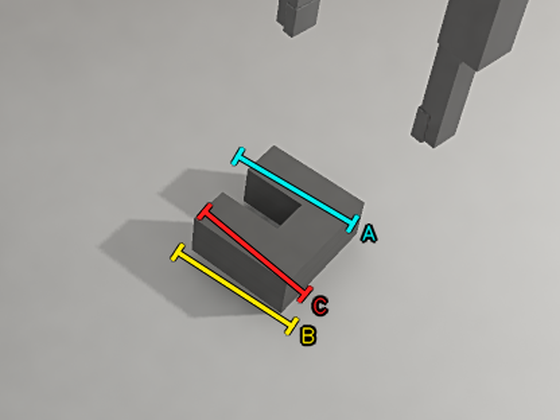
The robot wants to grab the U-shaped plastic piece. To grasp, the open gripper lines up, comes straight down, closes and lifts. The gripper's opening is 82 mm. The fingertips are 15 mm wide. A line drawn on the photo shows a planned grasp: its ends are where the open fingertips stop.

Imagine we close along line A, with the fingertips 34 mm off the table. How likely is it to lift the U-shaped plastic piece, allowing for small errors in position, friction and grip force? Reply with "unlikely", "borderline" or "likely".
unlikely
